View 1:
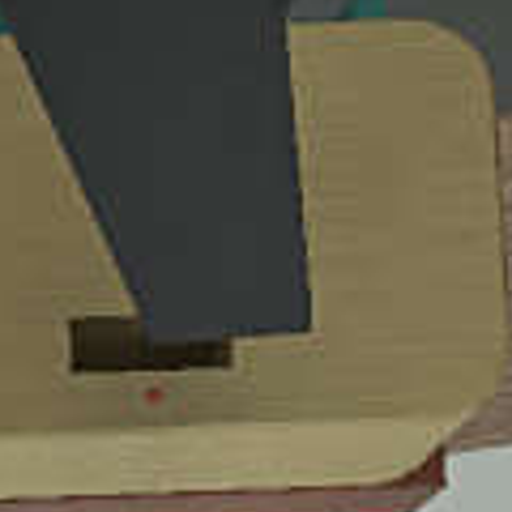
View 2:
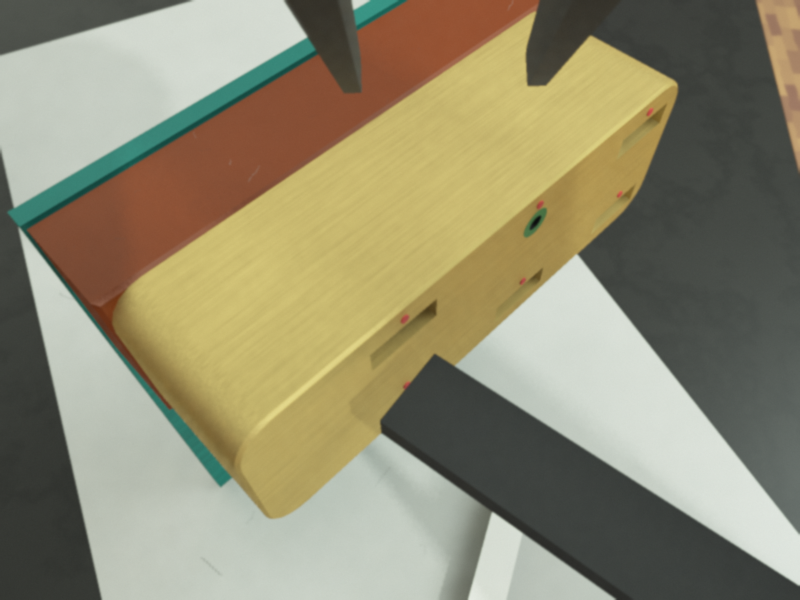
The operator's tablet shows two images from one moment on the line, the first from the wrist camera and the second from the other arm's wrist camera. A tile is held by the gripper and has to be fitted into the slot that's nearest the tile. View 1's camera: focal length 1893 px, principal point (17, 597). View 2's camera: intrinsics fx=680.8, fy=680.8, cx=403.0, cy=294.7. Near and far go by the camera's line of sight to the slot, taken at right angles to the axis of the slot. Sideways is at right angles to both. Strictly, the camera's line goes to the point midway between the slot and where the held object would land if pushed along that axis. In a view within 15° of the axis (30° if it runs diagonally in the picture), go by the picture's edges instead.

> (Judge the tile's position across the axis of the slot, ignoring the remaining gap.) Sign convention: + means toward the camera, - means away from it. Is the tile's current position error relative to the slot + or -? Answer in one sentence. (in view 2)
The error is +.
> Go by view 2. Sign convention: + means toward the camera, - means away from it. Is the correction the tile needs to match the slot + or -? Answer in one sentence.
The correction is -.
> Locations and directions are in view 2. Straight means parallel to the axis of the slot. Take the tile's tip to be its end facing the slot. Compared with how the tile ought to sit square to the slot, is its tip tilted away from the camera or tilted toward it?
Toward it
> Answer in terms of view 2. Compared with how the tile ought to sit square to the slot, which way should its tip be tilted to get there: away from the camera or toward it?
Away from the camera
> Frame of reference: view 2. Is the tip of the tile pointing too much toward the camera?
Yes
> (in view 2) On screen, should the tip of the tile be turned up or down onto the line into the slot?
up
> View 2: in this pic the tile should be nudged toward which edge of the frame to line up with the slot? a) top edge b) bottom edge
a
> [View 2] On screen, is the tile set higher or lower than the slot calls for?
lower
